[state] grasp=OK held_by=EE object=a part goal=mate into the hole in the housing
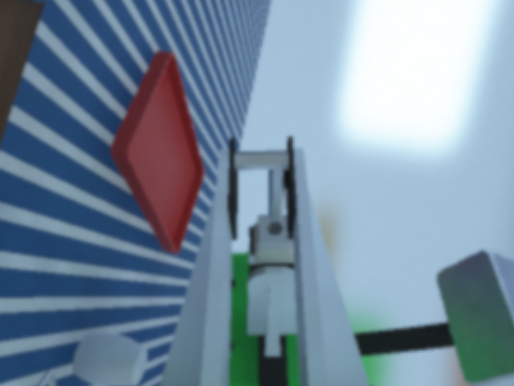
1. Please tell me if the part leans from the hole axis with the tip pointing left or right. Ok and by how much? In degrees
0 deg
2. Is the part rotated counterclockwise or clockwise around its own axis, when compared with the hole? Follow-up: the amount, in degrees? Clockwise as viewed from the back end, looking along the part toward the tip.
Can't tell exactly from this view: somewhere between 16 deg clockwise and 17 deg counterclockwise. A closer look or another angle would help.
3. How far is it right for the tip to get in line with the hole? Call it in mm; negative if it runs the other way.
0.0
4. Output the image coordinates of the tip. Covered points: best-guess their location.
(275, 214)
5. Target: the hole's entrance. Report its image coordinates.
(274, 228)
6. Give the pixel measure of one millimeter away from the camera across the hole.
2.5
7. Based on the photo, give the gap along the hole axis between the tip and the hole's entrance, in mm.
11.1 mm
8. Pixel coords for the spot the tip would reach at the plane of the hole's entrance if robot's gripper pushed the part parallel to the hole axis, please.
(274, 227)
